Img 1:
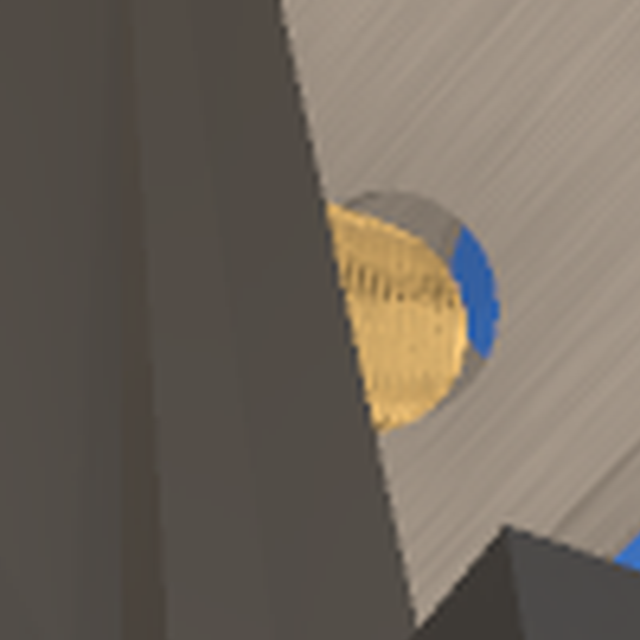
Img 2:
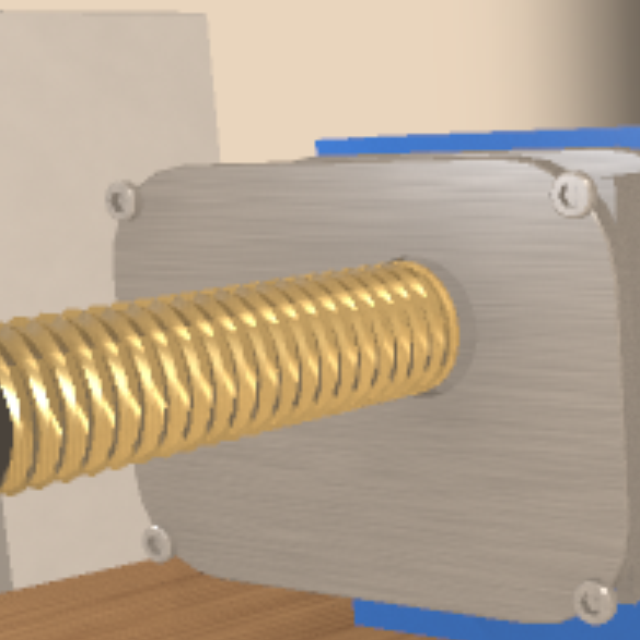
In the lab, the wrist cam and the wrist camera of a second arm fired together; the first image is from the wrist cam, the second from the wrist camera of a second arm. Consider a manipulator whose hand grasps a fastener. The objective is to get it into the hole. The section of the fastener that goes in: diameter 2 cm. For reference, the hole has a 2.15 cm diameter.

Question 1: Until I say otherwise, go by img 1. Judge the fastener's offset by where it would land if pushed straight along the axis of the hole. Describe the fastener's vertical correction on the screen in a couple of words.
Move it up
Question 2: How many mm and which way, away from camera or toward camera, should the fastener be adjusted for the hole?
1.3 mm toward the camera.
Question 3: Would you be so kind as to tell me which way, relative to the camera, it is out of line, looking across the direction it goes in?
Away from the camera
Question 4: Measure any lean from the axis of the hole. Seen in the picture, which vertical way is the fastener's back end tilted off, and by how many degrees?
Up, 7.1°
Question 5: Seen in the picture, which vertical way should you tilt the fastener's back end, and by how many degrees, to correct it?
Down, 7.1°
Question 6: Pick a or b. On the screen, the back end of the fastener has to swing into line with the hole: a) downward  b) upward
a
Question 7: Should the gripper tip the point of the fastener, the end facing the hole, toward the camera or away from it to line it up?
Toward the camera
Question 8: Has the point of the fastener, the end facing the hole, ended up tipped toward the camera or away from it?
Away from it
